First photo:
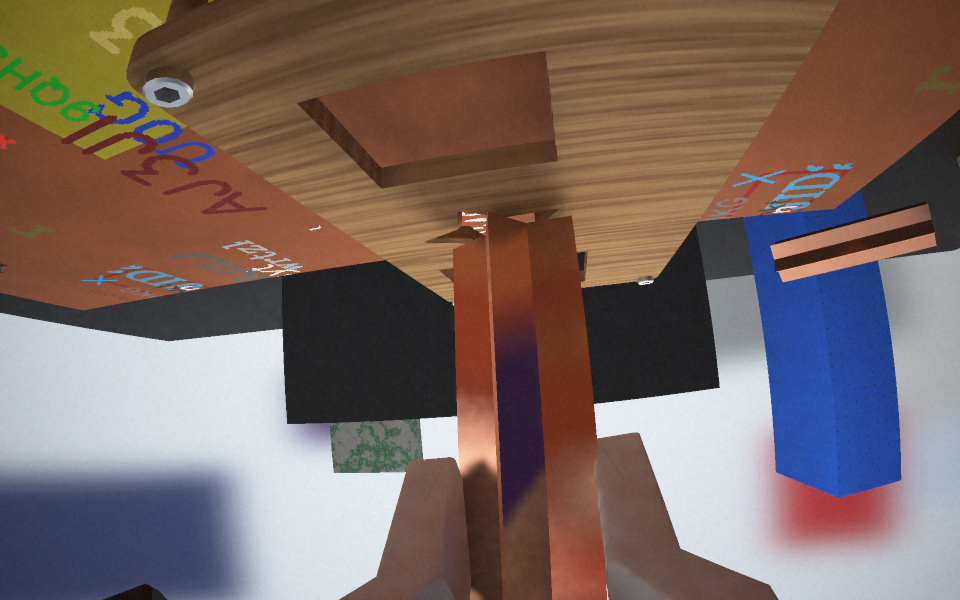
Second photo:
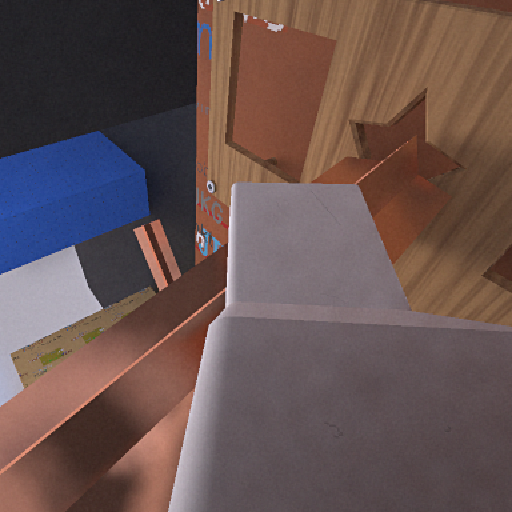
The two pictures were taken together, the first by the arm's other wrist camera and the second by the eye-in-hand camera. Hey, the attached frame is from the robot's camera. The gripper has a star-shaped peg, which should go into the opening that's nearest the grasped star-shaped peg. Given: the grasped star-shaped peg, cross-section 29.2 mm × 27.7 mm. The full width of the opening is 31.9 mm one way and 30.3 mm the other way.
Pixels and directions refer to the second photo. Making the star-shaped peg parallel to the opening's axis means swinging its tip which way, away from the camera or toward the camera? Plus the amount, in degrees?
toward, 8°

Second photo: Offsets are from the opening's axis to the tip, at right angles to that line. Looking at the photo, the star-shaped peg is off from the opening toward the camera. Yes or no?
No

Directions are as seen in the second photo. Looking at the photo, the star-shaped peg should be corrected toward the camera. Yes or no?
Yes

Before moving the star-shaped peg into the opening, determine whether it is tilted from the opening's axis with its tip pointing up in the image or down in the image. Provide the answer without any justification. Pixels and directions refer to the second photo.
up

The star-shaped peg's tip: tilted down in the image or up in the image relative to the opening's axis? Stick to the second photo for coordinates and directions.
up
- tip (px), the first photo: (518, 241)
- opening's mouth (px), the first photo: (497, 232)
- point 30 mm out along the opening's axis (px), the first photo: (509, 357)
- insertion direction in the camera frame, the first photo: [-0.09, -0.98, 0.18]
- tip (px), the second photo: (387, 190)
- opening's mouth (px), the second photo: (392, 162)
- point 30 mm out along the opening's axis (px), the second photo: (318, 197)
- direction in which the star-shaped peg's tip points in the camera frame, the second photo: [0.70, -0.56, 0.45]
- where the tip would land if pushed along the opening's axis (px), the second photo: (397, 186)
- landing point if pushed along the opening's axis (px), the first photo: (516, 223)

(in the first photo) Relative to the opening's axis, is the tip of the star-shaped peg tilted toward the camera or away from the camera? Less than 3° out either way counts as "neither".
away

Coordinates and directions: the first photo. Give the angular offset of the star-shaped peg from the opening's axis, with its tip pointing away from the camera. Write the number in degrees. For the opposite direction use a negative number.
11
